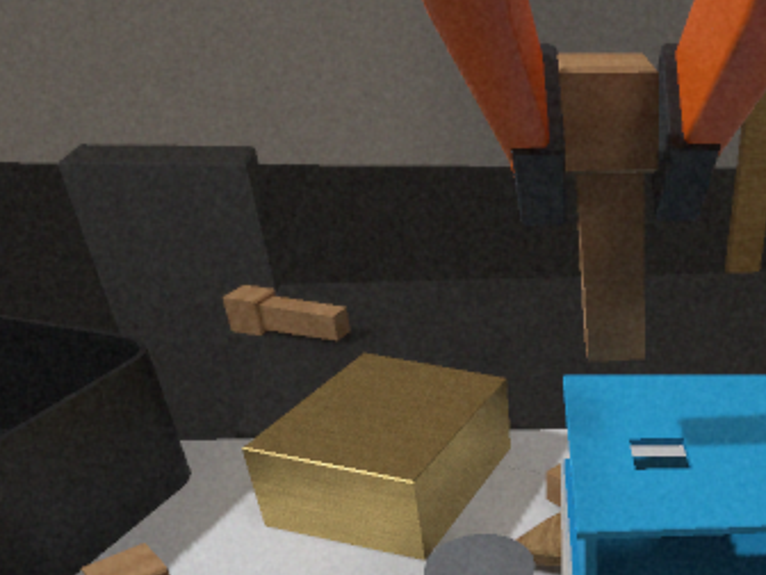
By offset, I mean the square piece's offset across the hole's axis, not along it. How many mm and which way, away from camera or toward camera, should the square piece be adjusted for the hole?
8.4 mm toward the camera.

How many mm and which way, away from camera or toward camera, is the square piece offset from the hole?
8.4 mm away from the camera.

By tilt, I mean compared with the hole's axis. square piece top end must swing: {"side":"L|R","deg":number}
{"side":"R","deg":3.4}

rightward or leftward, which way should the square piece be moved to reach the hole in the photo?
rightward

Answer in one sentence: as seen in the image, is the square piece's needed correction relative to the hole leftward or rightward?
Its needed correction is rightward.
